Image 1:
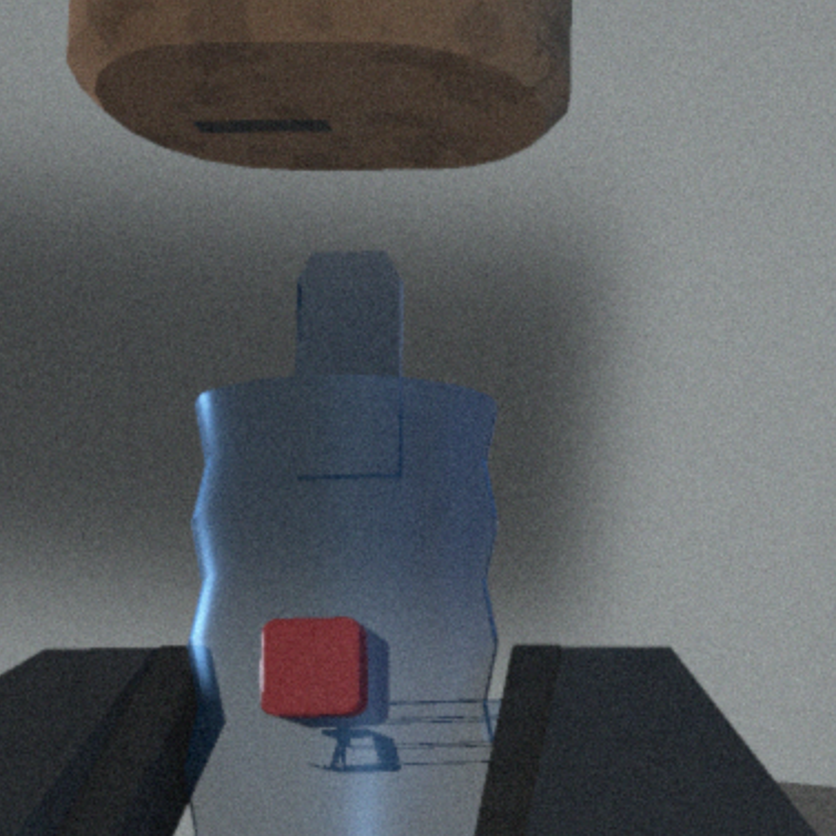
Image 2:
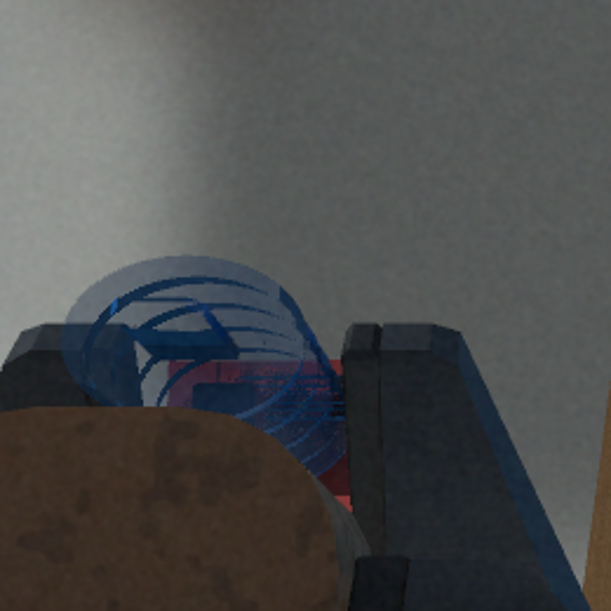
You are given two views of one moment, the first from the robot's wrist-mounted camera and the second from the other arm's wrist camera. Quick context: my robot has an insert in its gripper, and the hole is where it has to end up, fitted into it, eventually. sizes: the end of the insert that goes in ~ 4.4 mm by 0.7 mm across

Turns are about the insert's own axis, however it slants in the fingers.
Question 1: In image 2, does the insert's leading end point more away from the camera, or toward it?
toward
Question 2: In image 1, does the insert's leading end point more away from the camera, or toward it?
away
